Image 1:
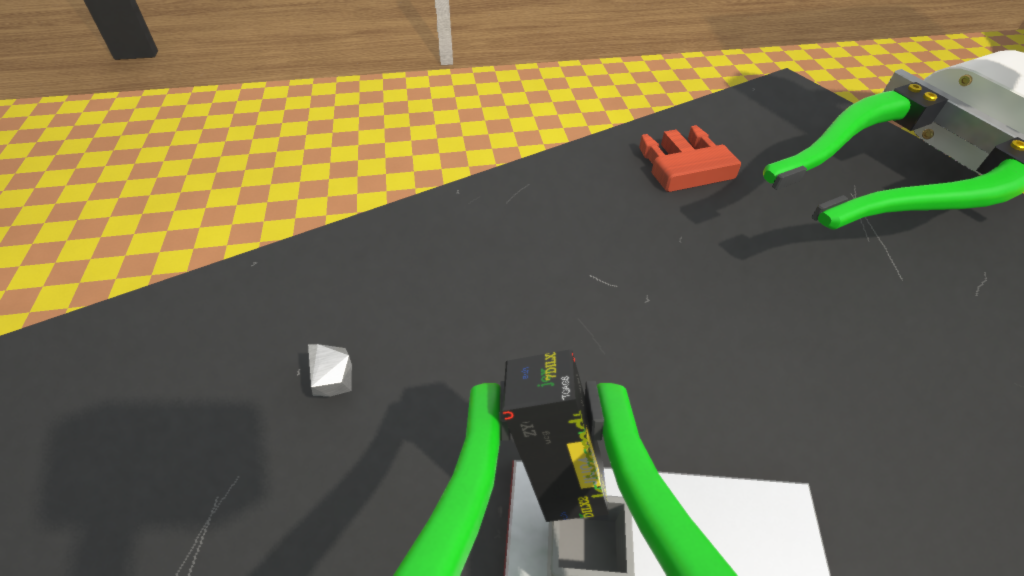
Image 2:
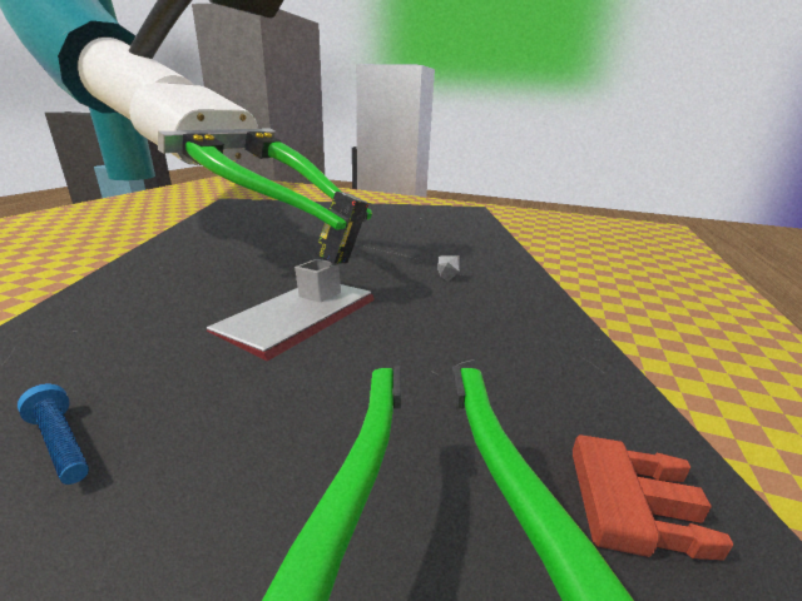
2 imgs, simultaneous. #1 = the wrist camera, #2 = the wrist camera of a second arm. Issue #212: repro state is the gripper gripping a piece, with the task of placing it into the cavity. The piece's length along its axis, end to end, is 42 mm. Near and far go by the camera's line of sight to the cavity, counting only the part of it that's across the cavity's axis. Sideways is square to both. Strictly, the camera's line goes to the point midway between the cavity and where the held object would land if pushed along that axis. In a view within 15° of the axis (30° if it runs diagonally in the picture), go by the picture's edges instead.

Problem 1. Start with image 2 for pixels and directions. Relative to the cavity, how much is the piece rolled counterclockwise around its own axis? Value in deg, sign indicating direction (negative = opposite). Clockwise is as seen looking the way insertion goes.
+5

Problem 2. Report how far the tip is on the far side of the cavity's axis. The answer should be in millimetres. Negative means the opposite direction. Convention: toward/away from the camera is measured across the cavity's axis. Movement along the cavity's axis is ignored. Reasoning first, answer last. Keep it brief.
Image 2: tip at [331, 258], cavity at [316, 265]
Image 1: tip at [576, 492], cavity at [592, 534]
Let g be the gap along the axis, d the offset away from image 2's camera, and s the offset to the right in image 2
s ≈ 9.5 mm
In image 2 it looks 3.1 mm out along the axis: 0.95 g + 0.3 d - 0.01 s = 3.1
In image 1 it looks 7.2 mm out along the axis: 0.29 g - 0.89 d + 0.36 s = 7.2
Solving: g = 4.3 mm, d = -2.9 mm
So: -2.9

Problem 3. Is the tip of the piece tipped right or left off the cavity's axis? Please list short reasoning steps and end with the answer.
Tip at [331, 258]
30 mm back along its center line: [346, 214]
If it were straight, that would be at [326, 211]
The difference has a component of 19.7 px right
At about 1.63 px/mm, that's 19.7 / 1.63 = 12.1 mm
Its rear end leans asin(12.1 / 30) = 24° that way, so its tip points left
So: left

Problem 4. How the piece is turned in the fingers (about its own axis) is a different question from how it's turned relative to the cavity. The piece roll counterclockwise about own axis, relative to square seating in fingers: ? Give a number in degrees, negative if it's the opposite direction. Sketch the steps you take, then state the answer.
Across its tip, its midline runs from [322, 254] to [339, 263]
Square in the fingers, that would run from [322, 254] to [340, 263]
So it's rolled about 2° clockwise
So: -2
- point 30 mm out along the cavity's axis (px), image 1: [608, 495]
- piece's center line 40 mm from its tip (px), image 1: [539, 382]
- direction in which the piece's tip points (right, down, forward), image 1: [0.26, 0.80, 0.54]
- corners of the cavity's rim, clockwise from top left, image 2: [298, 266], [316, 259], [335, 263], [317, 270]
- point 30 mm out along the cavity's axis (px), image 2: [311, 219]
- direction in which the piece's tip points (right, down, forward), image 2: [-0.37, 0.89, 0.29]
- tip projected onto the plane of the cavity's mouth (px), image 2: [331, 265]
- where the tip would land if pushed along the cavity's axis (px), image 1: [574, 497]
